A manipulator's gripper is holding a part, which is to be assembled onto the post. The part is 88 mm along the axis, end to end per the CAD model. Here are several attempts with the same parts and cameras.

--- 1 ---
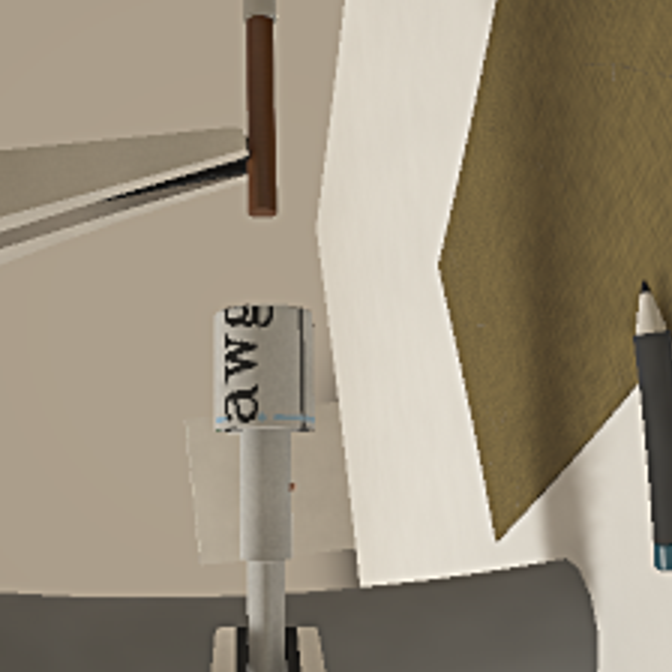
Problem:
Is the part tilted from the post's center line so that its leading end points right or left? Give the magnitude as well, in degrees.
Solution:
0°

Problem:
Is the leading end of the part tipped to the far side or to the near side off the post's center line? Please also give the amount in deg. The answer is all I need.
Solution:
0°

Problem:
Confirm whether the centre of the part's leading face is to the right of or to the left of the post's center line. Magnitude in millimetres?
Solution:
0 mm
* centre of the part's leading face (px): (263, 314)
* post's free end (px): (262, 213)

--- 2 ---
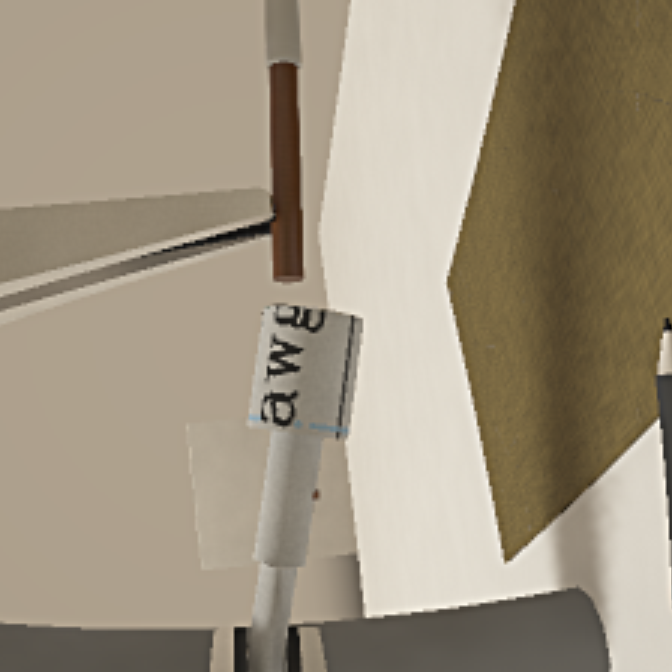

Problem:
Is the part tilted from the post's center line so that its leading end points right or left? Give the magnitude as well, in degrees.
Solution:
9° right

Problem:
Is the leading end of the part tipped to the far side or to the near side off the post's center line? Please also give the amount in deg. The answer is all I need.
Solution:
4° to the near side

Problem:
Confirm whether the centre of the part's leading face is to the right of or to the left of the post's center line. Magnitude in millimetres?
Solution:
4 mm right
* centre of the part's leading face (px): (313, 314)
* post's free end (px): (288, 279)

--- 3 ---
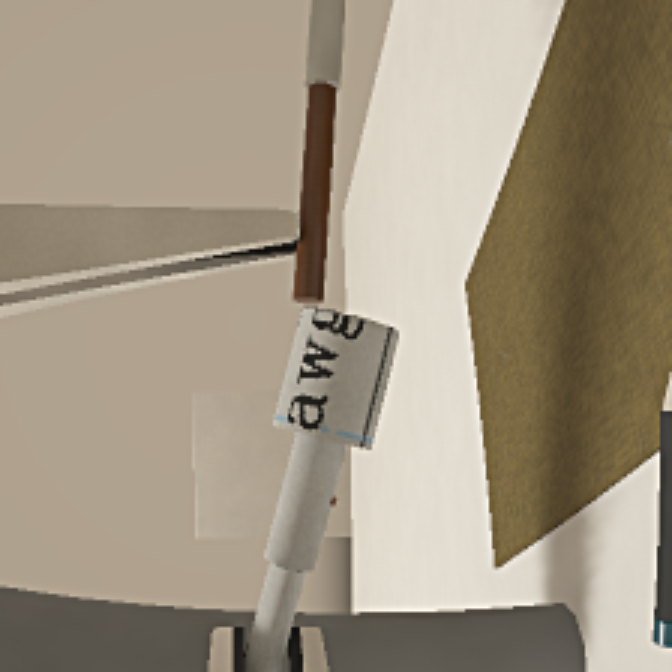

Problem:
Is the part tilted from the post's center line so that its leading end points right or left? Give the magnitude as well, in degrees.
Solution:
10° right

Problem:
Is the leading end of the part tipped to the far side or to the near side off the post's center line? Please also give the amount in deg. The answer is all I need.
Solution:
3° to the near side

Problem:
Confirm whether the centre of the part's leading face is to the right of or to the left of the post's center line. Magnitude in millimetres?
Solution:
8 mm right
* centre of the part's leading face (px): (350, 320)
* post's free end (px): (307, 301)

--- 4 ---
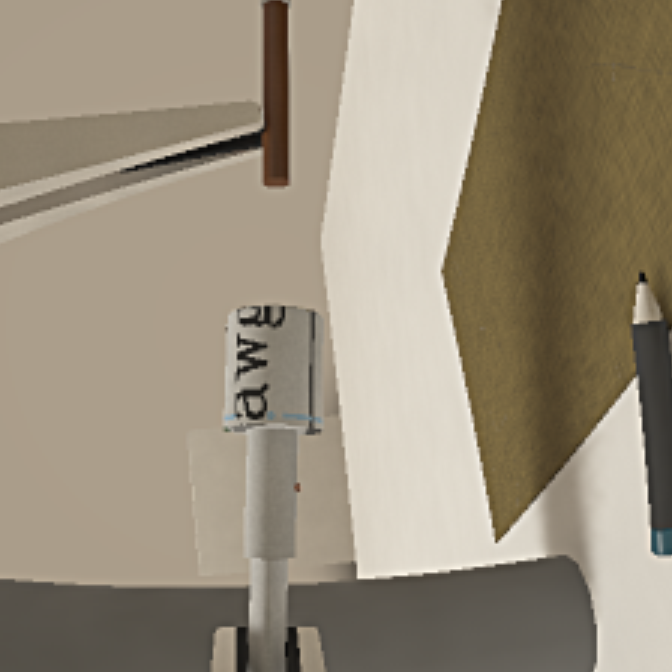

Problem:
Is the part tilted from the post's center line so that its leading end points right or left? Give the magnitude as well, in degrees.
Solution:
1° right

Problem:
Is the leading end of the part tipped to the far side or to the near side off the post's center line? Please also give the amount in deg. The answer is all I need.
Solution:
2° to the far side

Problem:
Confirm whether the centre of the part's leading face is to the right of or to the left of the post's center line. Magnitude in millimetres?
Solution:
0 mm
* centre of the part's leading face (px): (275, 317)
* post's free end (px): (276, 183)

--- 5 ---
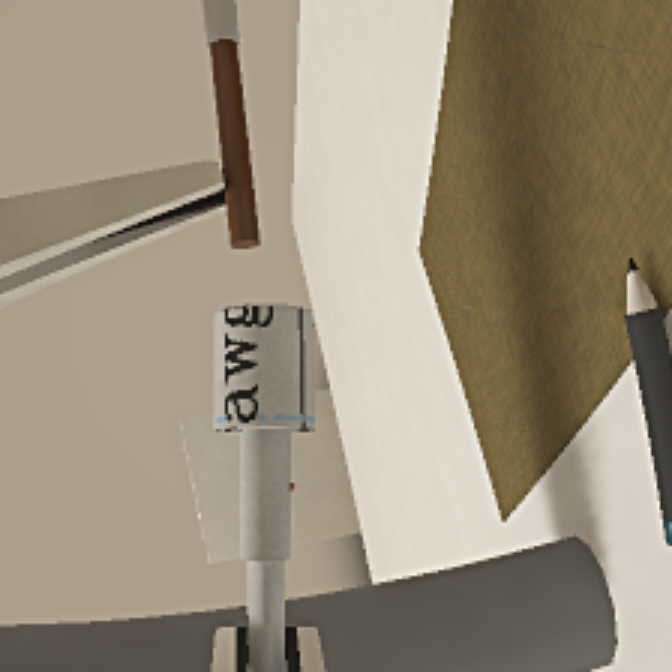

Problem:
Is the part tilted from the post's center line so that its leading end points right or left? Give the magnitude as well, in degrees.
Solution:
6° right

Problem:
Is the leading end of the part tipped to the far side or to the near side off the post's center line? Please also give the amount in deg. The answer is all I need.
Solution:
1° to the far side

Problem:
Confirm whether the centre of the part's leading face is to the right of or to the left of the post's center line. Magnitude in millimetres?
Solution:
2 mm right
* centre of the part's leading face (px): (263, 314)
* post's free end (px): (245, 244)

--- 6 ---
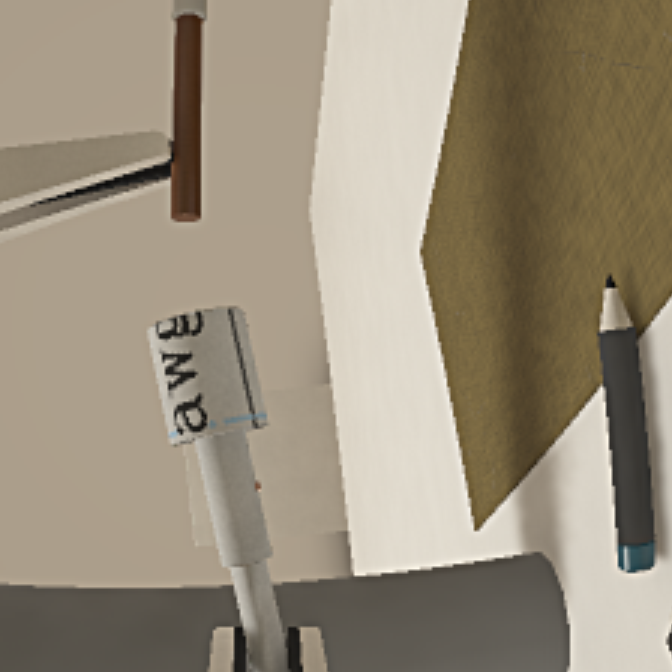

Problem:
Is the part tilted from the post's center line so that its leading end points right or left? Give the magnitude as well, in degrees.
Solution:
12° left

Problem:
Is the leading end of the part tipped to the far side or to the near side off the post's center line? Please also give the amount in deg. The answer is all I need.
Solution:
1° to the far side

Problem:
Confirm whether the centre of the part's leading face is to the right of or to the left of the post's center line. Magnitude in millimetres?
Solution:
2 mm right
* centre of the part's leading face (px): (195, 320)
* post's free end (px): (185, 218)

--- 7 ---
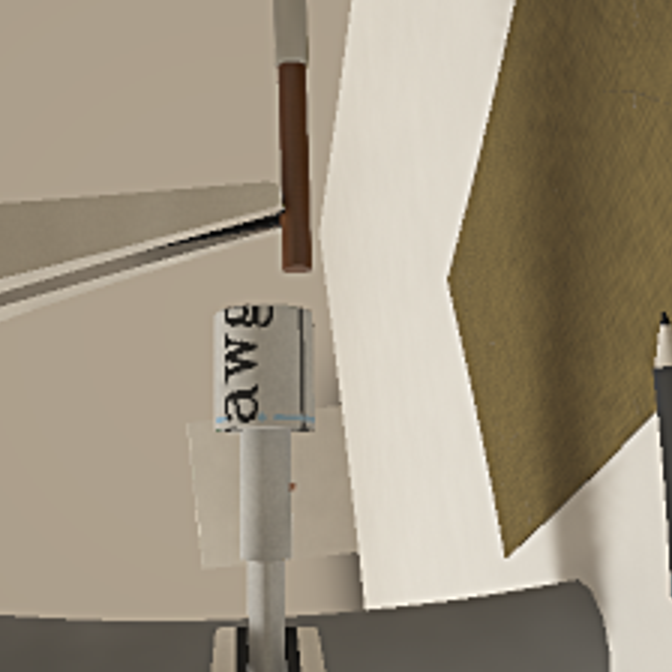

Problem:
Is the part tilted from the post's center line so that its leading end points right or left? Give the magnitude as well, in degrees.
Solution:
0°

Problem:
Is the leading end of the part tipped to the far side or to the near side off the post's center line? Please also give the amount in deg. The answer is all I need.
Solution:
0°

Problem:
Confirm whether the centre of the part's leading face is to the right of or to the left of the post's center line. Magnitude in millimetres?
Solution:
6 mm left
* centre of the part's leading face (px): (263, 314)
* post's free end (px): (297, 269)
